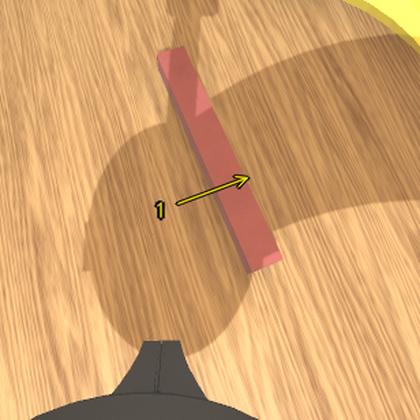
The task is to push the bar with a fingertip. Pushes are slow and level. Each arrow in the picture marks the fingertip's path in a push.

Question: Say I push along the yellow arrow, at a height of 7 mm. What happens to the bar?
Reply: It slides, and turns counterclockwise by about 20° (seen from above).
